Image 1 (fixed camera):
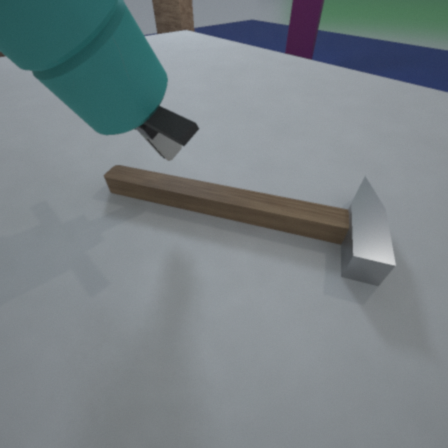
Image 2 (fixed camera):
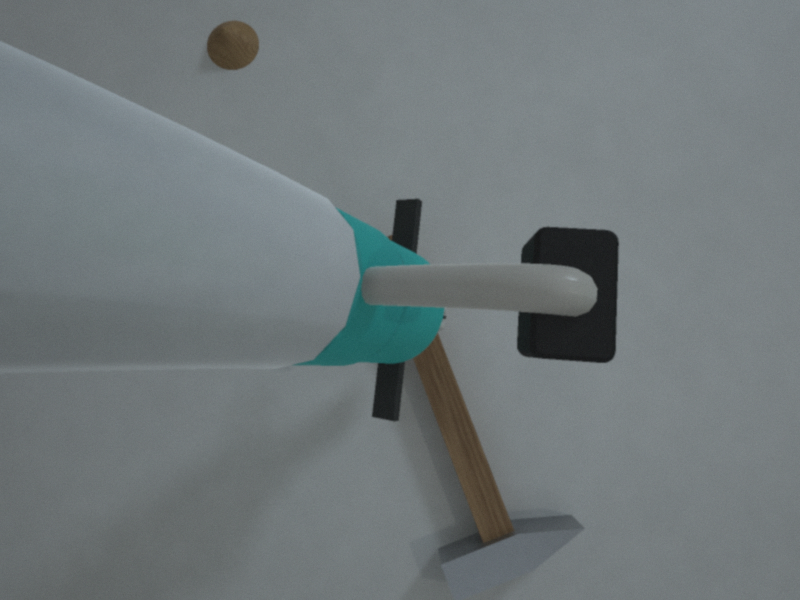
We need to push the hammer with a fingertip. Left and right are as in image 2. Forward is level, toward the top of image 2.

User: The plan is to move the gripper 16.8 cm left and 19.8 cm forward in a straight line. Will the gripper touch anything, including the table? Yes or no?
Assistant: No
